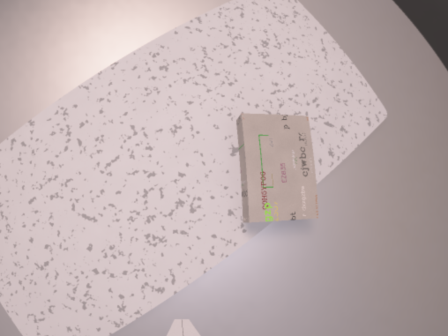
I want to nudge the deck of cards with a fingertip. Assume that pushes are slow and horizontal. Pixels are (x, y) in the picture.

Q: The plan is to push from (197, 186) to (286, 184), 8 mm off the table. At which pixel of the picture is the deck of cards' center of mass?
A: (278, 167)

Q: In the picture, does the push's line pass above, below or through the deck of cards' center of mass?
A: Below it

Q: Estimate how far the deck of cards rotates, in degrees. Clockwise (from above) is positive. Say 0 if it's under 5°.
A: -32
